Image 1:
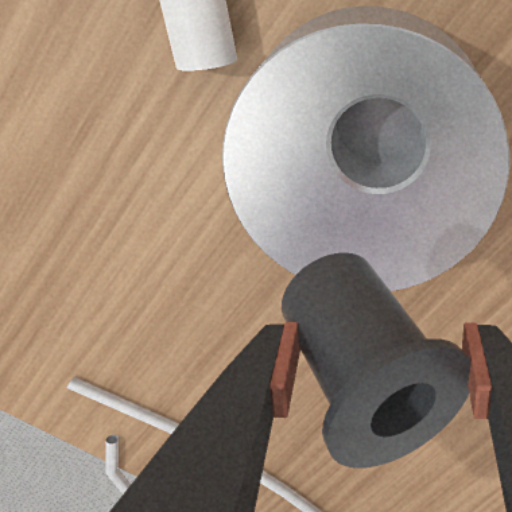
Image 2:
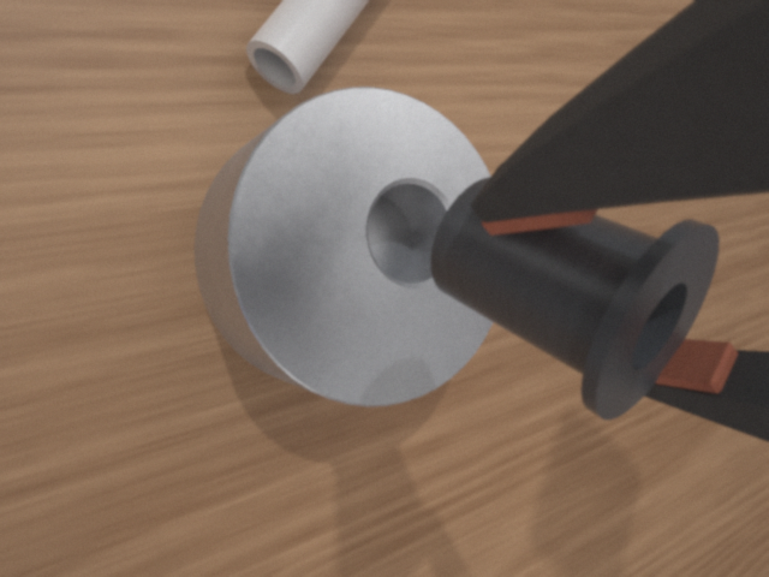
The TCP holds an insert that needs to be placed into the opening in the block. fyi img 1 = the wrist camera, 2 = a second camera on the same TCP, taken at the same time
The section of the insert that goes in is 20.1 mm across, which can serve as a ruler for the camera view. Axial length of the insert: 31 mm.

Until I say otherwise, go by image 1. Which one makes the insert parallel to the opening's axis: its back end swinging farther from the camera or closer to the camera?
closer

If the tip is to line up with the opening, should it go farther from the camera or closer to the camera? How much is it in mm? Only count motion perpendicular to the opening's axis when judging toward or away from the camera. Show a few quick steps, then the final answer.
Image 1: tip at x=329, y=294, opening at x=378, y=146
Image 2: tip at x=475, y=238, opening at x=414, y=233
Let g be the gap along the axis, d the offset away from image 1's camera, and s the offset to the right in image 1
s ≈ -8.0 mm
In image 1 it looks 29.3 mm out along the axis: 0.33 g + 0.94 d + 0.08 s = 29.3
In image 2 it looks 9.4 mm out along the axis: 0.55 g - 0.69 d + 0.47 s = 9.4
Solving: g = 44.4 mm, d = 16.3 mm
Answer: closer, 16.3 mm

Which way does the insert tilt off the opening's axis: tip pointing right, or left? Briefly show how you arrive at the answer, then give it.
Tip at x=329, y=294
30 mm back along its center line: x=402, y=408
If it were straight, that would be at x=313, y=403
The difference has a component of 89.7 px right
At about 6.32 px/mm, that's 89.7 / 6.32 = 14.2 mm
Its back end leans asin(14.2 / 30) = 28° that way, so its tip points left
Answer: left
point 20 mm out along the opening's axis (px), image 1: x=377, y=176
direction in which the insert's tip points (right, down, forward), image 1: [-0.45, -0.54, 0.71]
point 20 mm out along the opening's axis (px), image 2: x=466, y=225
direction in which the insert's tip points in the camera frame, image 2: [-0.65, -0.42, 0.63]
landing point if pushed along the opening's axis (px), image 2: x=350, y=253
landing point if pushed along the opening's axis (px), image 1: x=342, y=200

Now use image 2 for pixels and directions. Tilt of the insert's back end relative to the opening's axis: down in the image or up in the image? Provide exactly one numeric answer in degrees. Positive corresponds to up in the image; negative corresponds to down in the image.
-27
